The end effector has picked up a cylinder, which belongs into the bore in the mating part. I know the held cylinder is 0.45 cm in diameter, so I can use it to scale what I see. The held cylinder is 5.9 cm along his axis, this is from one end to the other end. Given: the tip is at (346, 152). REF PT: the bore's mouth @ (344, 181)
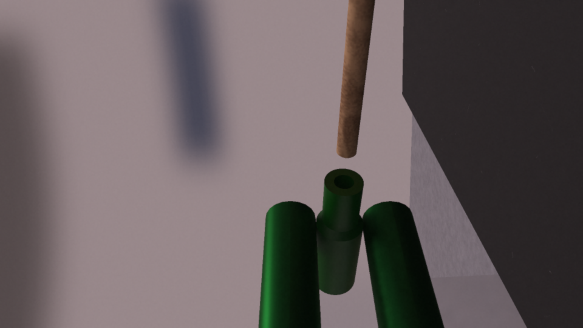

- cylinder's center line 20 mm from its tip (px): (354, 73)
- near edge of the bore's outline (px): (343, 188)
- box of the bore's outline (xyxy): [333, 174, 354, 188]
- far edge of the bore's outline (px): (344, 174)
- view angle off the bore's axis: 46 degrees
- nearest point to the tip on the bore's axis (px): (347, 144)
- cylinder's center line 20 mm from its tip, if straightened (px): (354, 72)
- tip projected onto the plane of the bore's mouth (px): (342, 189)
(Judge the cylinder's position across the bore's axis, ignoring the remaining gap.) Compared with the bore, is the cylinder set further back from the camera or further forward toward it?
Further forward
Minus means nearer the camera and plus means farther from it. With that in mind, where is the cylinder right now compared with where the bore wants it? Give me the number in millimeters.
-2.7 mm
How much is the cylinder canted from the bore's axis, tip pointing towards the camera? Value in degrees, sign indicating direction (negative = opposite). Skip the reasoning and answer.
0
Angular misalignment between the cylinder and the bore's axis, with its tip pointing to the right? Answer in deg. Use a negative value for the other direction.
0
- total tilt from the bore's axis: 0 degrees
